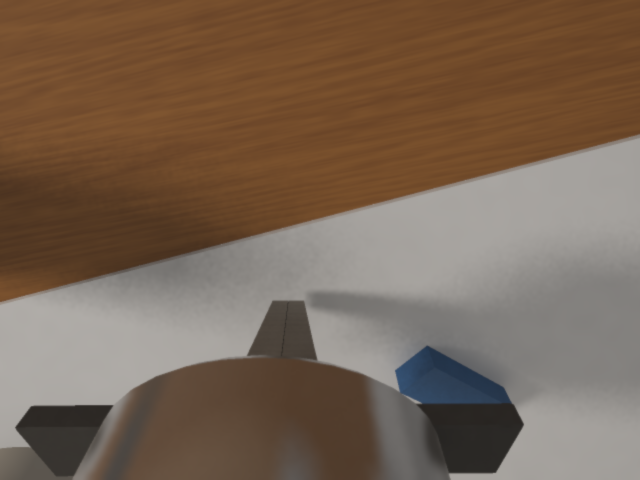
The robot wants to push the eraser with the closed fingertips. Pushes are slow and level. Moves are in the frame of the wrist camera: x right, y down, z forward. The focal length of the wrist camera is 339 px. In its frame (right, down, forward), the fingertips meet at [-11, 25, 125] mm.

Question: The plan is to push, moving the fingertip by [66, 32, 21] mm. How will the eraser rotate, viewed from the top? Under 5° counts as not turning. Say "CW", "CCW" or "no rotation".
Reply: CW
